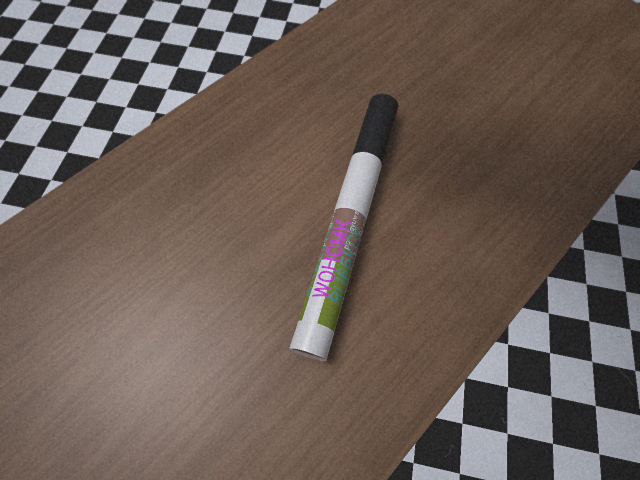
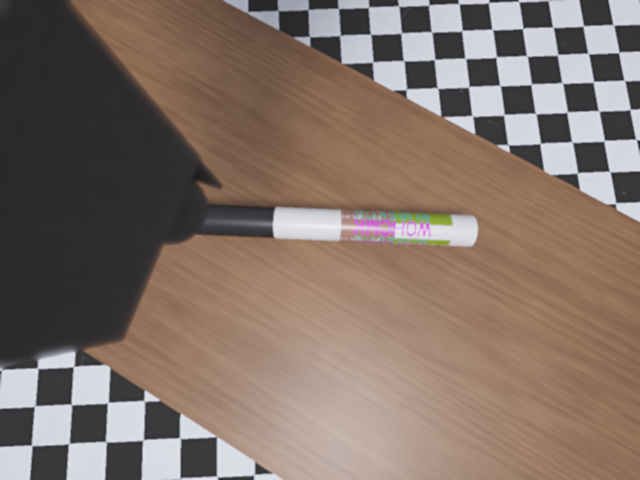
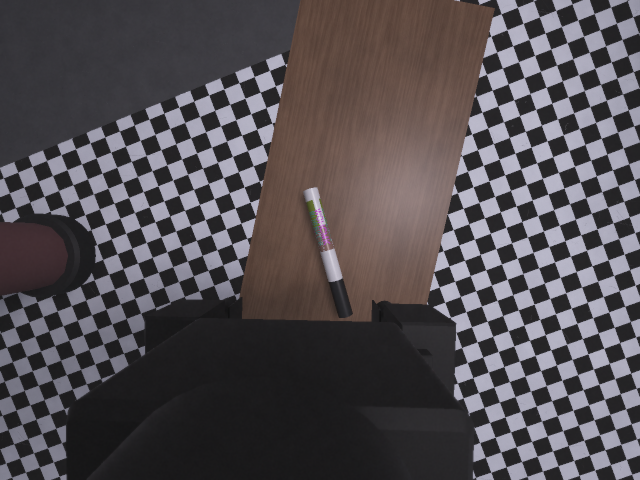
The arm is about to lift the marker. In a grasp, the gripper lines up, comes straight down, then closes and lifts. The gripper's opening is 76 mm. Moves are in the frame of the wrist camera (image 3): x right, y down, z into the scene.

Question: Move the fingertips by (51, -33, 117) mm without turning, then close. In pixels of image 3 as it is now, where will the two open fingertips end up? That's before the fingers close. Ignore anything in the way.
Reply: (324, 251) and (395, 252)

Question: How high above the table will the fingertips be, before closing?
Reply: 9 mm

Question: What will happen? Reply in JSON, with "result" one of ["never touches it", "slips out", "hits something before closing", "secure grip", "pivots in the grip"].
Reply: {"result": "hits something before closing"}
